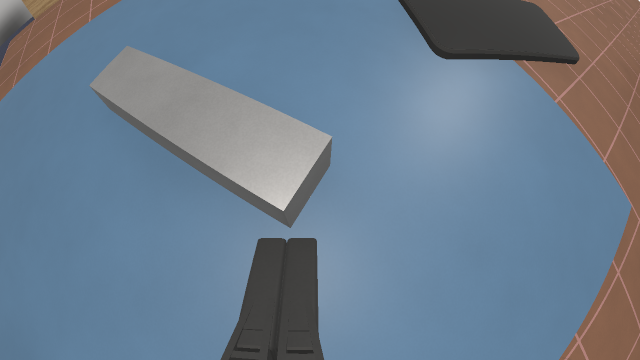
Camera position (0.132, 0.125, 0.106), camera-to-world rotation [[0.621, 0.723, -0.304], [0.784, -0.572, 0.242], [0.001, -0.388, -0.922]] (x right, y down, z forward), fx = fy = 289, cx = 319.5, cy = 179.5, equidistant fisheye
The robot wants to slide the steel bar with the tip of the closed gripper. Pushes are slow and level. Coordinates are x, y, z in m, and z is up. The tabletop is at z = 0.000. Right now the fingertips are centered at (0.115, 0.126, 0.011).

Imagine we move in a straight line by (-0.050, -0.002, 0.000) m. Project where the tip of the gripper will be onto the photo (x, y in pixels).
(210, 152)

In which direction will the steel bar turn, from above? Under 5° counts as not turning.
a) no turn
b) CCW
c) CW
b
